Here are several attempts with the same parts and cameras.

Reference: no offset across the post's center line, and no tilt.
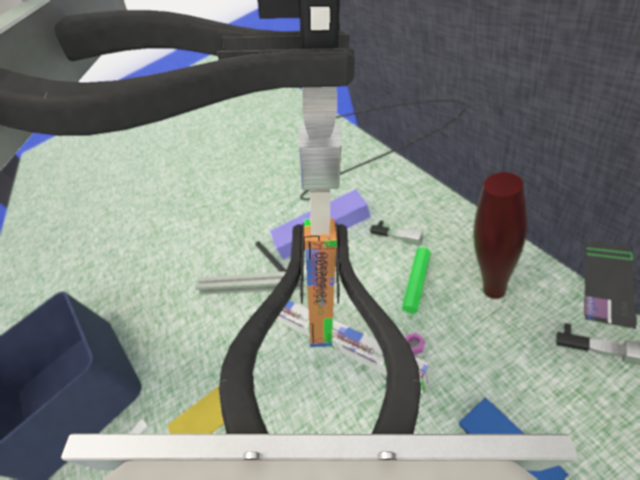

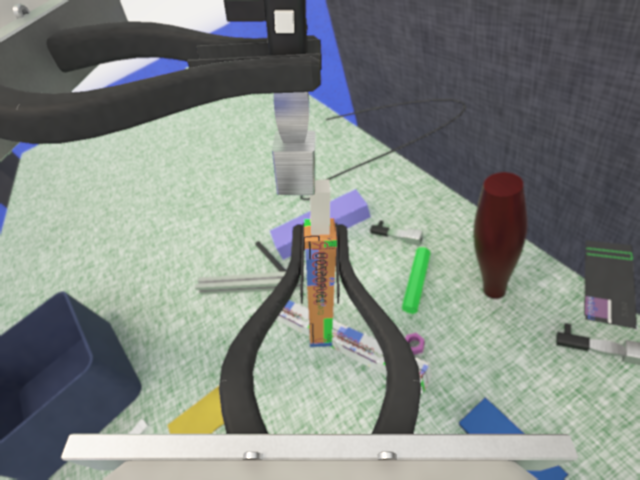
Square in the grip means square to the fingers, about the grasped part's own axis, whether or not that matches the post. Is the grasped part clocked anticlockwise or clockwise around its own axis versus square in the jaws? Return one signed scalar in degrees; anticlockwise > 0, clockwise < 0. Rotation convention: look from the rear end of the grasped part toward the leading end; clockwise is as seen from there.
0
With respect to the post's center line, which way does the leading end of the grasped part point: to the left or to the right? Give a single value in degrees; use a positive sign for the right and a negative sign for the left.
0
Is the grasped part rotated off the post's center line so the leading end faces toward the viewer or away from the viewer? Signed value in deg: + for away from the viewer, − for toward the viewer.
-3
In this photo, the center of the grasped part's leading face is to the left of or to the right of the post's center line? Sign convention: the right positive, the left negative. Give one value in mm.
-8
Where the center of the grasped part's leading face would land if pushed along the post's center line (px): (297, 190)
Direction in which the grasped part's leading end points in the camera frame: [0.01, 0.71, 0.71]

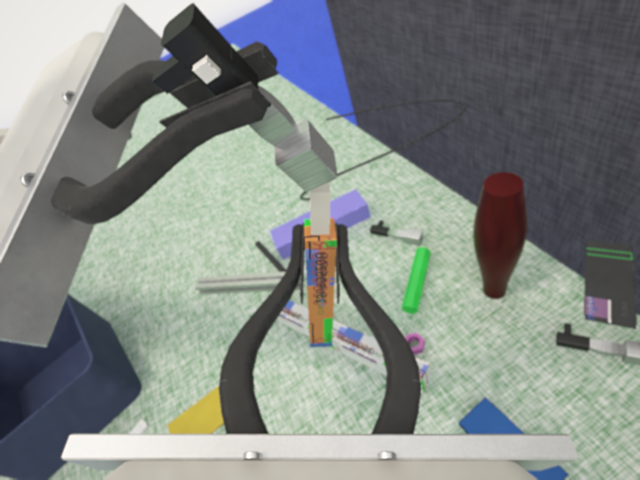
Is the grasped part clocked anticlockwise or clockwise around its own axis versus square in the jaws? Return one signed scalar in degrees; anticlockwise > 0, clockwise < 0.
15
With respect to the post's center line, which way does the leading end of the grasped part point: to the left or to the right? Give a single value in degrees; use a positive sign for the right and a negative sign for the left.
31
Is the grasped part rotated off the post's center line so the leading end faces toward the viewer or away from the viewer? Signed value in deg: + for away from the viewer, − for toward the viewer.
16
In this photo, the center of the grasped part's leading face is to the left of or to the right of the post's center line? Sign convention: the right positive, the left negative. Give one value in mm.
0
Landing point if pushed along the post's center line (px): (319, 185)
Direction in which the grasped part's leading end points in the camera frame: [0.51, 0.39, 0.77]

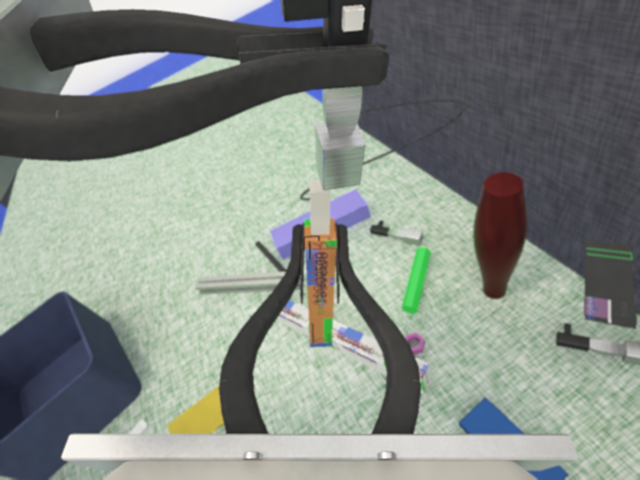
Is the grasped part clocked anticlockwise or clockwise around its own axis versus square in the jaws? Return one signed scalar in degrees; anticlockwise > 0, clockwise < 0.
0
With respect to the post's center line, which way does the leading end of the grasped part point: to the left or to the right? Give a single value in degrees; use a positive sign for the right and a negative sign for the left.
0
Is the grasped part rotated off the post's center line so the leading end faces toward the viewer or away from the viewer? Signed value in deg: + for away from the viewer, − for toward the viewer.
6
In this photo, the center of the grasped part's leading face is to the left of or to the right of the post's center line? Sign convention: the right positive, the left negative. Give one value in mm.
6
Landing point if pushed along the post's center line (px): (337, 190)
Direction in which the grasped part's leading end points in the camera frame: [0.00, 0.59, 0.80]

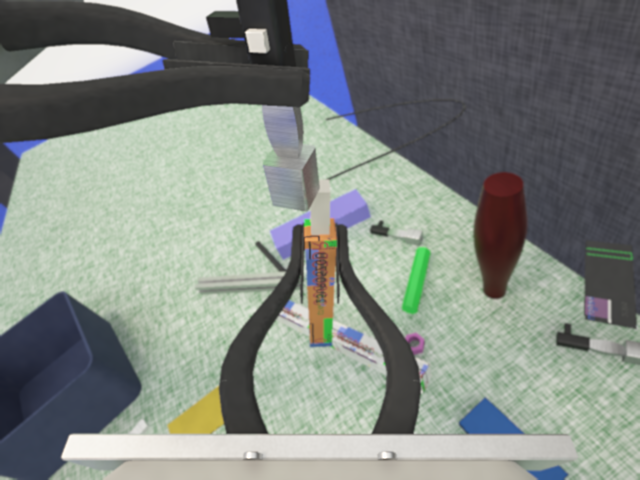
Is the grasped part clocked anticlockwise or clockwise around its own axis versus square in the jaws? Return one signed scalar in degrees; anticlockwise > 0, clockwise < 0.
-22
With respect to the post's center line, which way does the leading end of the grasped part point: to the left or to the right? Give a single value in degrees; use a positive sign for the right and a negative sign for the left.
5
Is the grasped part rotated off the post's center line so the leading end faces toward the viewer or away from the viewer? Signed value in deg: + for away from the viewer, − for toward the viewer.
0
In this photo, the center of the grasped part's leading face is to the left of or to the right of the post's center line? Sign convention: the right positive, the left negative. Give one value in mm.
-8
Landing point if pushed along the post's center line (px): (296, 200)
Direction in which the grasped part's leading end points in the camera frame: [0.09, 0.67, 0.74]

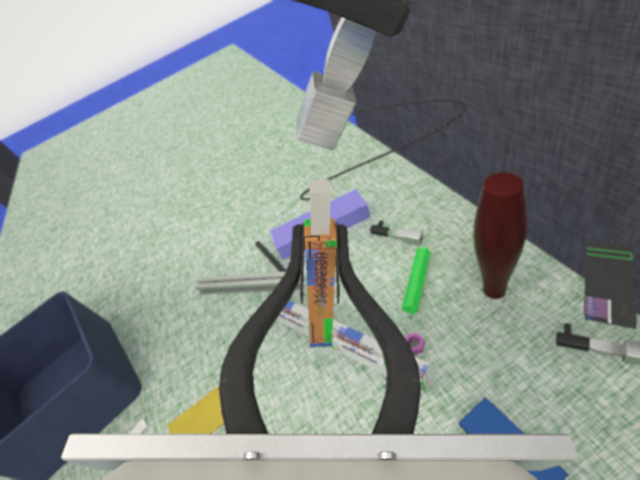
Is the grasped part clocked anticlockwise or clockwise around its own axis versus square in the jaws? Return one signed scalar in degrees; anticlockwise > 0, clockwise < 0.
0
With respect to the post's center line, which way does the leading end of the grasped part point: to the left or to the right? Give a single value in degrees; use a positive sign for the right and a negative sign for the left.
-21
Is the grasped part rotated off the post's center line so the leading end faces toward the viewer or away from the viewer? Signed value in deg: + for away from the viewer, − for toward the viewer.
-2
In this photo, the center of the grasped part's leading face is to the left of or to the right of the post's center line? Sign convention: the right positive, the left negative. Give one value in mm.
-1
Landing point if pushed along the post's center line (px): (315, 179)
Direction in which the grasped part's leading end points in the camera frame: [-0.35, 0.66, 0.67]

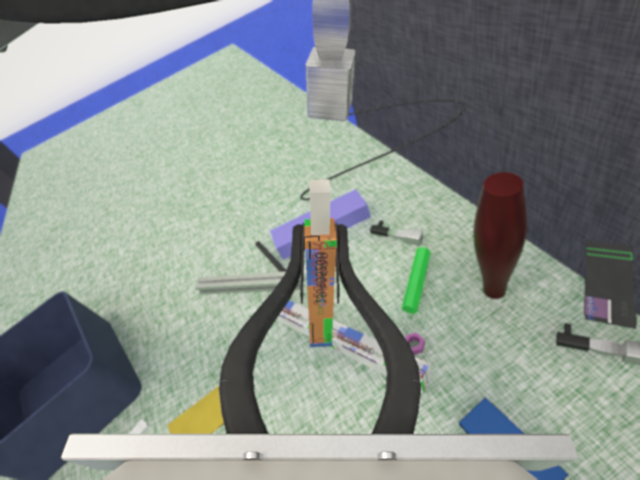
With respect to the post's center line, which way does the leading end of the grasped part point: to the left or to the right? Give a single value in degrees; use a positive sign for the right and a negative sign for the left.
0
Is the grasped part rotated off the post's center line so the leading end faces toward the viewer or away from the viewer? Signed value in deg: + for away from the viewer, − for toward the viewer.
3
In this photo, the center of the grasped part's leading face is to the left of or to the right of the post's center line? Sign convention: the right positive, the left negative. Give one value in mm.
3
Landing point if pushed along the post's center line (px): (328, 166)
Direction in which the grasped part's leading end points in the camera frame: [0.00, 0.63, 0.77]
